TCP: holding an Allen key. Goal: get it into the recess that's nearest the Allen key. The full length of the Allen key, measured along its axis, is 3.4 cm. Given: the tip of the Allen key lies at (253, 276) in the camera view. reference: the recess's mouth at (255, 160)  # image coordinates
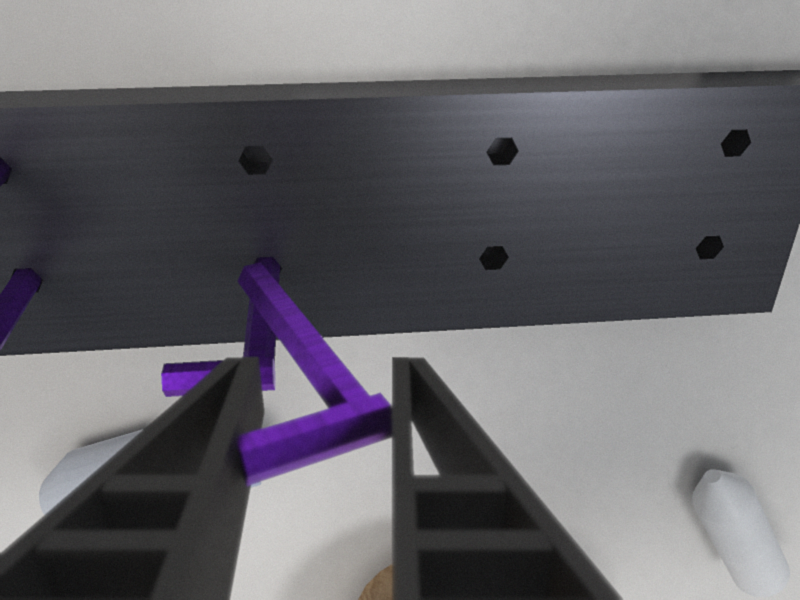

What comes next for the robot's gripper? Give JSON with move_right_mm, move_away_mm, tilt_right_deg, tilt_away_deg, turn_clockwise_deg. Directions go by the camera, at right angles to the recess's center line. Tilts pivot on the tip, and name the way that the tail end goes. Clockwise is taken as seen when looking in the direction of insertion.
{"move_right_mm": -1.6, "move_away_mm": -6.3, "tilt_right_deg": -20, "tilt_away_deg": 7, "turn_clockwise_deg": 0}
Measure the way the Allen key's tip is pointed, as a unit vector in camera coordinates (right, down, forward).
[-0.45, -0.42, 0.79]
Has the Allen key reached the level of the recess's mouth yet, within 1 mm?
no
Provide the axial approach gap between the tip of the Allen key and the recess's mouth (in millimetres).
22
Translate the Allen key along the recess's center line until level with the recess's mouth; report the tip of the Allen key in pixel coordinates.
(261, 202)
